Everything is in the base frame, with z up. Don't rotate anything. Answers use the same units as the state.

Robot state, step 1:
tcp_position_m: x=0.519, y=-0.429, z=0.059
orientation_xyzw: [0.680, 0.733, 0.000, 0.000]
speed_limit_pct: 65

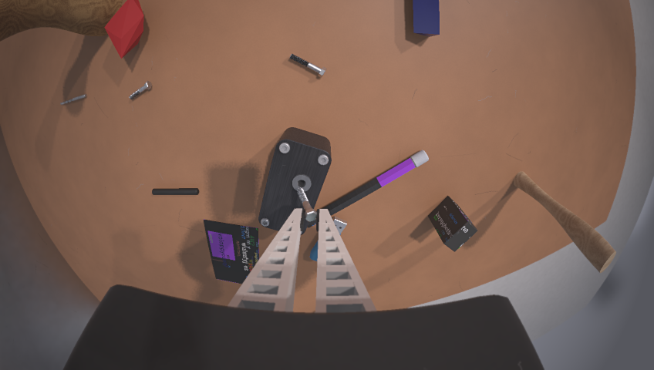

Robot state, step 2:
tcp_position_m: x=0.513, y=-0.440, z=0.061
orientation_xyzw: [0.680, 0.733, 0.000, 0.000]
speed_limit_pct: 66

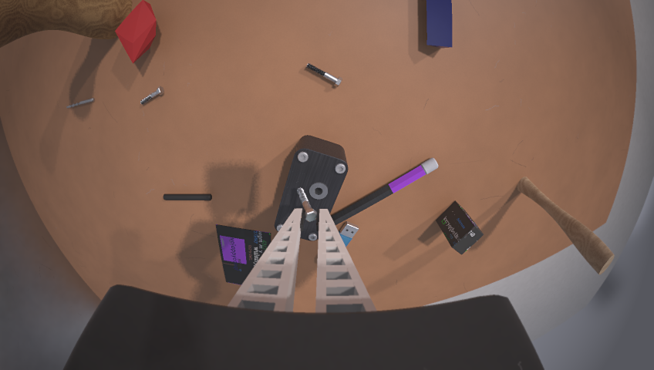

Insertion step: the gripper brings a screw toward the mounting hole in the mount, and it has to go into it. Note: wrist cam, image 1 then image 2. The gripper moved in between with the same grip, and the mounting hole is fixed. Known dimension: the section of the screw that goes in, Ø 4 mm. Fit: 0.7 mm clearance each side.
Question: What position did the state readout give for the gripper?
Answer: x=0.513, y=-0.440, z=0.061
